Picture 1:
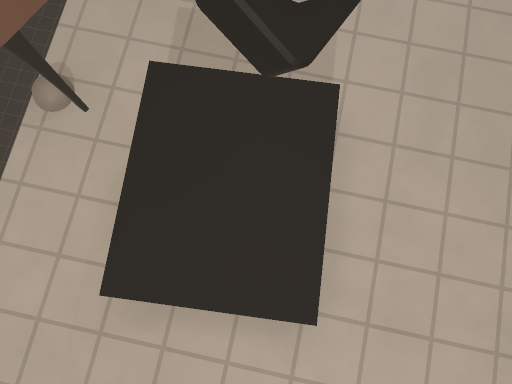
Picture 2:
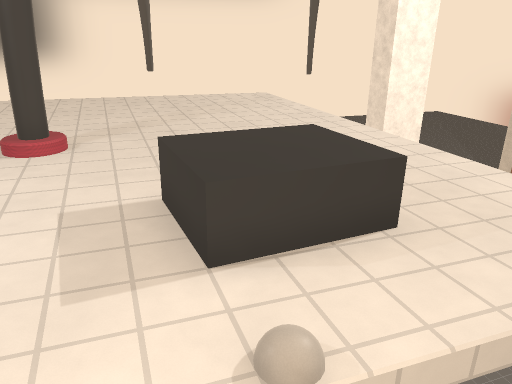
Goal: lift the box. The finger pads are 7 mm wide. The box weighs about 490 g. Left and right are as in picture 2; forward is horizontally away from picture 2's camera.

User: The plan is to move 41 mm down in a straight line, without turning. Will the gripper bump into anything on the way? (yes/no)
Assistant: no
